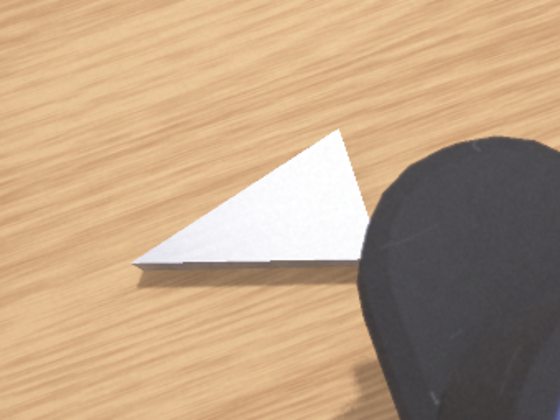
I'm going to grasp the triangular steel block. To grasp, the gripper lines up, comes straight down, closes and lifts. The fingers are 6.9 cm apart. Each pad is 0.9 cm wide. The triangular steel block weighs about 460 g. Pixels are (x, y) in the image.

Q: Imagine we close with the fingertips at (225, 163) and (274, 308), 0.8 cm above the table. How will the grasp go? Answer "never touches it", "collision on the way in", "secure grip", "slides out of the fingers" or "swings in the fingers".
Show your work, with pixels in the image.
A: Way in: clear.
The fingers overlap it by 1.1 cm from their tips.
Width at the pads: 3.1 cm
Once gripped, the pads press on it about 15° from head-on.
Weight: about 460 g
Center of mass: (285, 221), 1.7 cm horizontally from the middle of where it's gripped
The pads can hold that.
Answer: secure grip
